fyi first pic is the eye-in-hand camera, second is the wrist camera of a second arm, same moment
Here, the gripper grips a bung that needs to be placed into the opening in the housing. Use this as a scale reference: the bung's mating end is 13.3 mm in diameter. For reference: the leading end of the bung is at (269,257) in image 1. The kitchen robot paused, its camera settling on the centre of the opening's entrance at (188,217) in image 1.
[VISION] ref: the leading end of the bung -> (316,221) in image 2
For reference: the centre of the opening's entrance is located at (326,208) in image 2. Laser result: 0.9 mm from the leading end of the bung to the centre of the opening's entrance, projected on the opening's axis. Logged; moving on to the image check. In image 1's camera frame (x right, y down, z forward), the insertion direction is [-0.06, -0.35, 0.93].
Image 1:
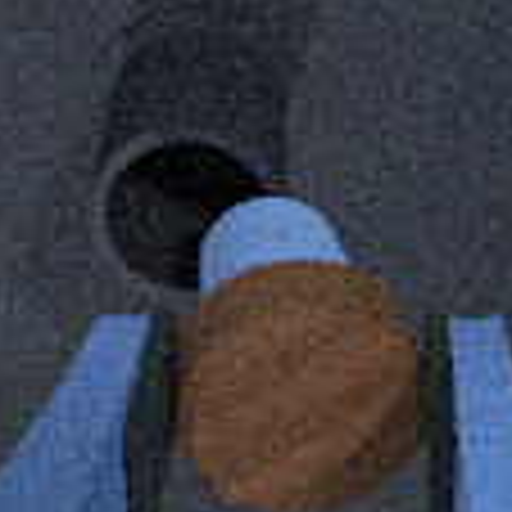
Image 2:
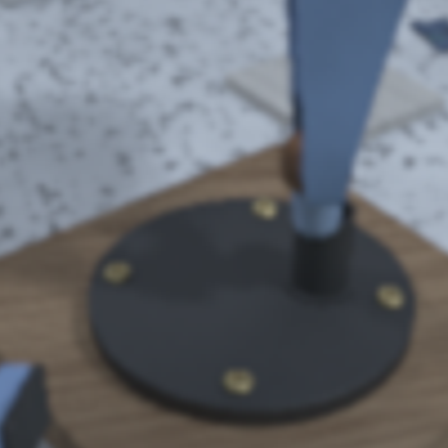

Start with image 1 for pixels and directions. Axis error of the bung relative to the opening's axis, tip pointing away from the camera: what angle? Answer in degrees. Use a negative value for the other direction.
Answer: -4
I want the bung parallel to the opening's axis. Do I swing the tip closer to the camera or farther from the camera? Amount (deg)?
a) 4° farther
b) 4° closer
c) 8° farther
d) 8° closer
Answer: a
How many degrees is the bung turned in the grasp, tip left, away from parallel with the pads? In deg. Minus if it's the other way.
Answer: 9
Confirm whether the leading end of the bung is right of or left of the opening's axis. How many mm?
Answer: right, 7 mm
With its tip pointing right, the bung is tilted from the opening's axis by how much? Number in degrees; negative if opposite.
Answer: -6
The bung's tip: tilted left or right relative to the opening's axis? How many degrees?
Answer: left, 6°
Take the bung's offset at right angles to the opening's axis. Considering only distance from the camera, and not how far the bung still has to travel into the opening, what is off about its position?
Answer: It is too far from the camera
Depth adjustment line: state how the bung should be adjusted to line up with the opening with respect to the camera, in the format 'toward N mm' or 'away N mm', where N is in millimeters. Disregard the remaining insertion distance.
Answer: toward 3 mm
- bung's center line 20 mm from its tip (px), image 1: (299,393)
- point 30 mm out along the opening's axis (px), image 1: (172,406)
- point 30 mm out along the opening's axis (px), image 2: (334,110)
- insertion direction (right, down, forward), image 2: [-0.06, 0.81, 0.58]
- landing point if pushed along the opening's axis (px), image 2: (316,223)
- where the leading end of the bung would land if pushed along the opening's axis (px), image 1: (269,252)
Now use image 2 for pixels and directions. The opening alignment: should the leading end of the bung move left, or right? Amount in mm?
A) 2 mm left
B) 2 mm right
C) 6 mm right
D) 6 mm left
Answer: B
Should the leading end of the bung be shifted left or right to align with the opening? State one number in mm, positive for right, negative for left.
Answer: 2
